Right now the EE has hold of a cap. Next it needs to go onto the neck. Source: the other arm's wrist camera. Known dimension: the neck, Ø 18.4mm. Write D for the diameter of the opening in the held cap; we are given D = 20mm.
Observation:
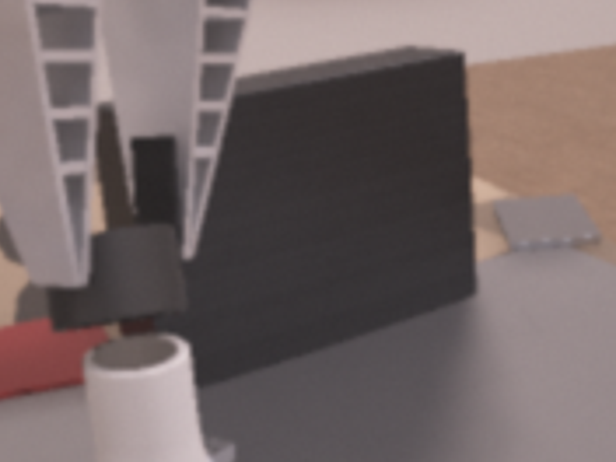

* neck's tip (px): (135, 353)
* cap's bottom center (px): (120, 321)
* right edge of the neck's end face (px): (188, 345)
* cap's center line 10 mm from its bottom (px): (110, 263)
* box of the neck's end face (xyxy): [82, 332, 188, 375]
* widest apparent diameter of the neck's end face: 107 px
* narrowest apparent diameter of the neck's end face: 41 px
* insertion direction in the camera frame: [0.11, 0.97, 0.20]
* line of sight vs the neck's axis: 68°
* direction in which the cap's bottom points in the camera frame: [0.18, 0.97, -0.18]
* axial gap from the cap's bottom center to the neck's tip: 6 mm
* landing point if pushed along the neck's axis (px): (124, 352)
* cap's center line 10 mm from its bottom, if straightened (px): (112, 266)

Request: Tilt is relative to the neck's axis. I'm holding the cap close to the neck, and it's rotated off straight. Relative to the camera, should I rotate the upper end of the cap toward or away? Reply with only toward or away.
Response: toward

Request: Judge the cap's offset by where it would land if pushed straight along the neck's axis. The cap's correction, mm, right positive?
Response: 2 mm

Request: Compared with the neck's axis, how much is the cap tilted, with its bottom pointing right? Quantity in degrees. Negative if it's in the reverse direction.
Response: 2
